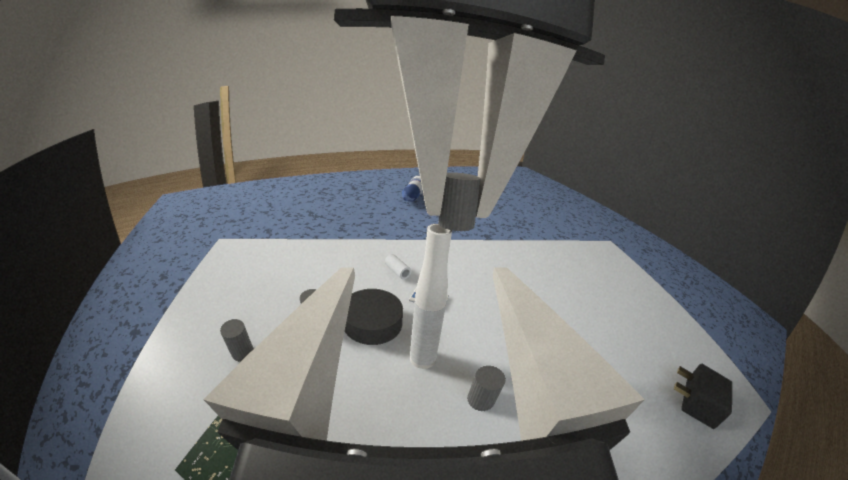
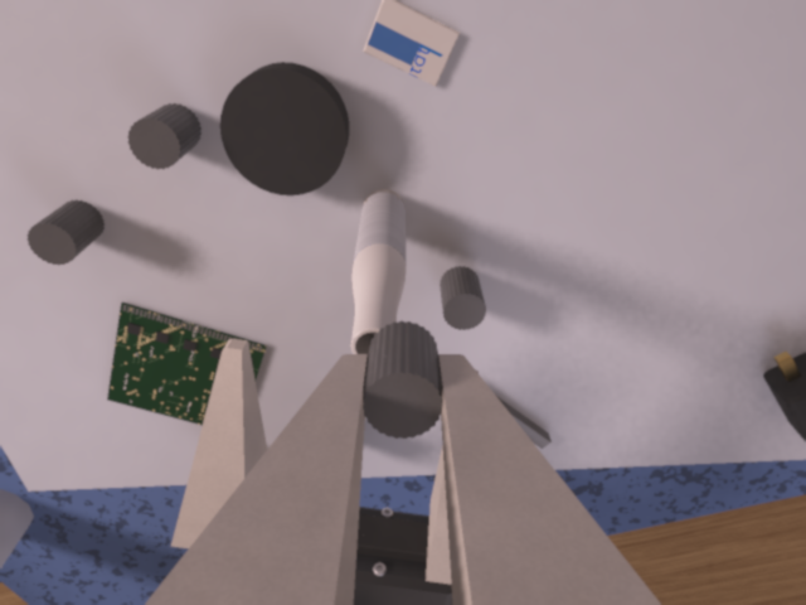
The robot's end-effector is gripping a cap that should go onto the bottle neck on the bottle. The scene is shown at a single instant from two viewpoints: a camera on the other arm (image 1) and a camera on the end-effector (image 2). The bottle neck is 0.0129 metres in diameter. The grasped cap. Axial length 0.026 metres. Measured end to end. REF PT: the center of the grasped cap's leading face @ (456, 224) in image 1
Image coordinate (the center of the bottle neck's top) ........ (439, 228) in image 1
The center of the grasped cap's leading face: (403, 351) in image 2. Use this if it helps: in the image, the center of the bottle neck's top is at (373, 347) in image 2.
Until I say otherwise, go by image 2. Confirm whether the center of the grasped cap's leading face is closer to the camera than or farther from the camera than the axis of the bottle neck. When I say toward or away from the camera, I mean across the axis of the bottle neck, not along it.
Closer
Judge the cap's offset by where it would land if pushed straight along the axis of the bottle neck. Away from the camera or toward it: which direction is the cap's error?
Toward the camera.
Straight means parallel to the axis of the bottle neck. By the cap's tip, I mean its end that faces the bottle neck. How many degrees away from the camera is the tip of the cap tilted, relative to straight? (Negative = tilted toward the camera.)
5.9°
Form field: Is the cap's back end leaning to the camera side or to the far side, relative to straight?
The back end leans 5.9° to the camera side.
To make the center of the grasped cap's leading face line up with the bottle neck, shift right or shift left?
Left
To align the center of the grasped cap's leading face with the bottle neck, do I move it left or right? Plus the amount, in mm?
Left, 9 mm
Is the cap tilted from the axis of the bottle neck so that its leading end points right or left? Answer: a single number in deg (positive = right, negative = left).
0.8
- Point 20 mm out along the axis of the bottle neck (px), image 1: (444, 193)
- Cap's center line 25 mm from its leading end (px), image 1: (461, 178)
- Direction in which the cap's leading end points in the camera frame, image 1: [-0.07, 0.92, 0.39]
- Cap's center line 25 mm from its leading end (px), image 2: (402, 404)
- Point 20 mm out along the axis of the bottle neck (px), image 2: (369, 393)
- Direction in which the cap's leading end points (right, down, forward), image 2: [0.01, -0.43, 0.90]
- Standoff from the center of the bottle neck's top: 3 mm
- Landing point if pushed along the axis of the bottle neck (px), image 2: (403, 345)
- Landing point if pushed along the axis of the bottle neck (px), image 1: (455, 229)
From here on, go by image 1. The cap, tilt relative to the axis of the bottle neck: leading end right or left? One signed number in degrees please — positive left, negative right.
-1.8
